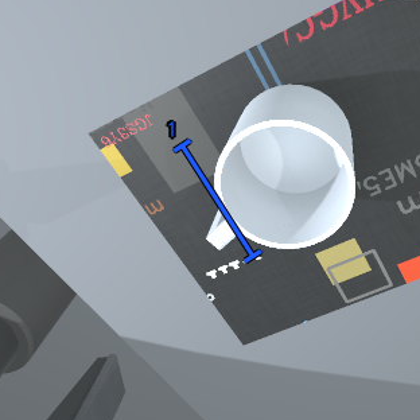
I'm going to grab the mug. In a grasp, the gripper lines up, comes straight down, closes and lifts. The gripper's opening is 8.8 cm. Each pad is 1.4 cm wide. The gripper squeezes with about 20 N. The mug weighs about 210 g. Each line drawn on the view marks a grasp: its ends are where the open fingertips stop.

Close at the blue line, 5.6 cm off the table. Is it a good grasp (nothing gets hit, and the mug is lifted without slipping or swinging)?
Yes.
